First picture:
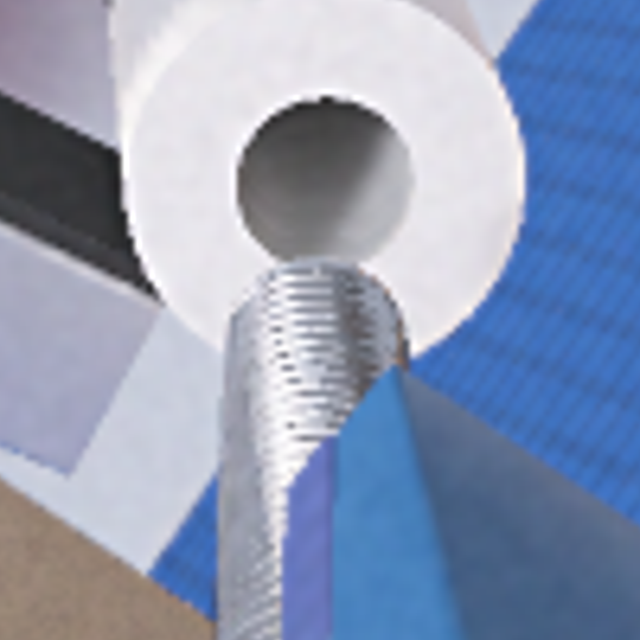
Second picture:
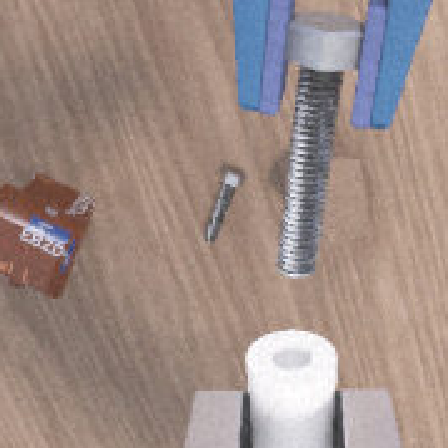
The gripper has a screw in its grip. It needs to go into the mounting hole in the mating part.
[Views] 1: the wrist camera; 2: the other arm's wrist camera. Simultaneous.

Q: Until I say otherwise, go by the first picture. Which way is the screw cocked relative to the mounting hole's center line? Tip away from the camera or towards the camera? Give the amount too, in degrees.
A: Towards, 4 degrees

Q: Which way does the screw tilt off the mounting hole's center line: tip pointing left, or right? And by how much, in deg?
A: Right, 5 degrees

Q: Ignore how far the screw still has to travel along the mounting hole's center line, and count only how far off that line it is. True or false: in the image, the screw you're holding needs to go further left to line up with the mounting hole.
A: False

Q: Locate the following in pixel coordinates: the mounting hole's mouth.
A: (325, 185)

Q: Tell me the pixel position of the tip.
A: (316, 339)

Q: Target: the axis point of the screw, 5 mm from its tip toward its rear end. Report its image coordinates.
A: (316, 402)

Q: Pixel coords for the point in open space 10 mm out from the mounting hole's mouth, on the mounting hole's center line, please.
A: (345, 267)

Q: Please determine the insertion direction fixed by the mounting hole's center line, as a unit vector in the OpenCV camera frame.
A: [-0.06, -0.41, 0.91]

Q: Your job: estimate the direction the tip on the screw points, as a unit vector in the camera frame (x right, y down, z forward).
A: [0.00, -0.50, 0.87]

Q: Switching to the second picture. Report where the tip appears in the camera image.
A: (295, 267)

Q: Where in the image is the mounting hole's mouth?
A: (291, 357)

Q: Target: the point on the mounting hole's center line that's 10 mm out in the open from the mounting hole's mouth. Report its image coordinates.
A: (291, 306)

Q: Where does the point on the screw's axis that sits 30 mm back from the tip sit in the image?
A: (320, 75)

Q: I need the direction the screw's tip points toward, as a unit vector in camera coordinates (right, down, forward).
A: [-0.11, 0.80, 0.59]

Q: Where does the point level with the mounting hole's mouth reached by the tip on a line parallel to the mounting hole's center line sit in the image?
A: (296, 362)

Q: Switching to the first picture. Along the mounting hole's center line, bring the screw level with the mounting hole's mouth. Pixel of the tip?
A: (283, 187)

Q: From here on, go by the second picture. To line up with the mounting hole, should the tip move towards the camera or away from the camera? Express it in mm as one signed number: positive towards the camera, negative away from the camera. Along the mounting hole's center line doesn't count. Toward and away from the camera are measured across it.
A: -1.3

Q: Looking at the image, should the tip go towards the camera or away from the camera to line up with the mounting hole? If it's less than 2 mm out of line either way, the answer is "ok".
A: ok

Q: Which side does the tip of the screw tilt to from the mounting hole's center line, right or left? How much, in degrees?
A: Left, 7 degrees
